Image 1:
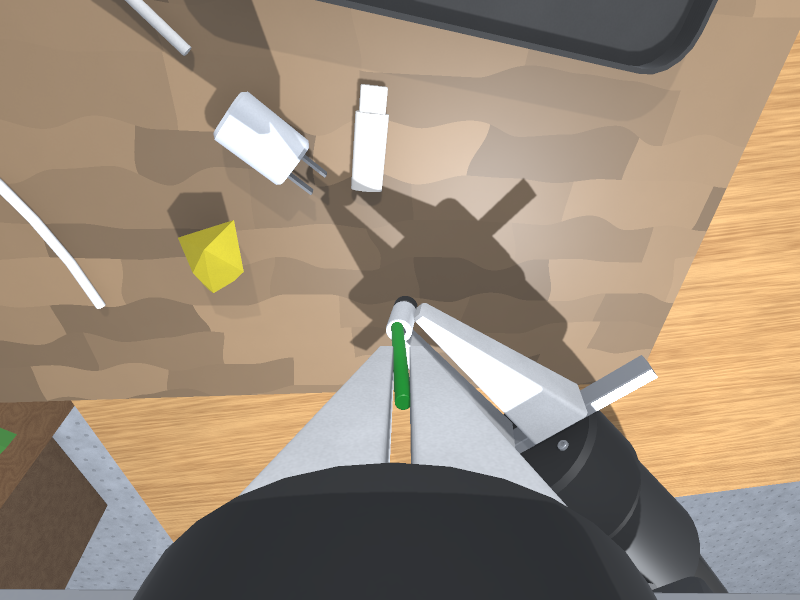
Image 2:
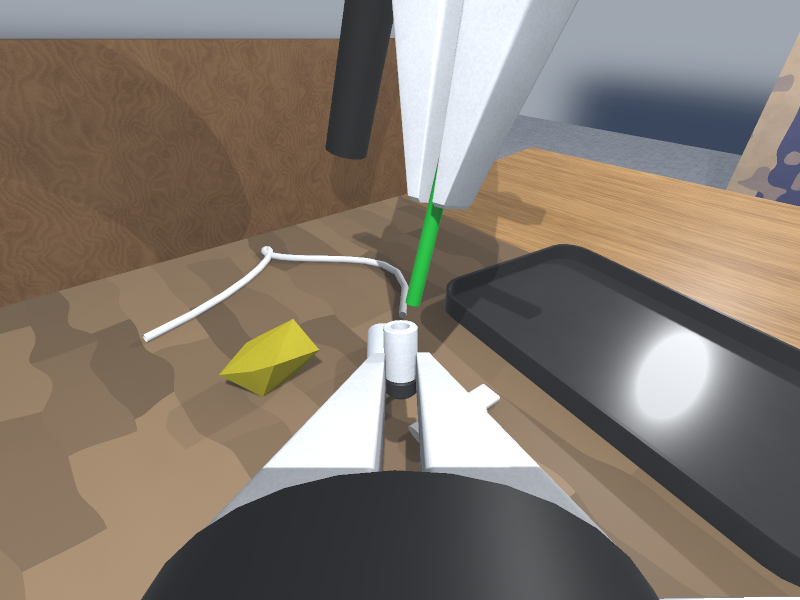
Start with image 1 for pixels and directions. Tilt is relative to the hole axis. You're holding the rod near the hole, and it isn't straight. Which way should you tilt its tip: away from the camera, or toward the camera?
toward

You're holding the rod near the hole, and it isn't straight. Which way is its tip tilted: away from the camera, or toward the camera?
away

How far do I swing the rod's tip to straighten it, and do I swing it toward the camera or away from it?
10.1°, toward the camera

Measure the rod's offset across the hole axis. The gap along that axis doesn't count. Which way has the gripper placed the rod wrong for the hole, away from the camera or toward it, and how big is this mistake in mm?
Toward the camera, 5.5 mm.

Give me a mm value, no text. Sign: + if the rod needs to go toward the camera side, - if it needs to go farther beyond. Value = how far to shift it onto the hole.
-5.5

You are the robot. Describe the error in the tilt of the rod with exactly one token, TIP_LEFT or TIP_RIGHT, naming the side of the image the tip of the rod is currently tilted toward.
TIP_LEFT

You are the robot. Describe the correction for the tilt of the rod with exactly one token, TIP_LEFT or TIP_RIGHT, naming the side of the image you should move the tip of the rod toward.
TIP_RIGHT

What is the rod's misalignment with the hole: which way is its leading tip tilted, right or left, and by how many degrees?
Left, 8.1 degrees
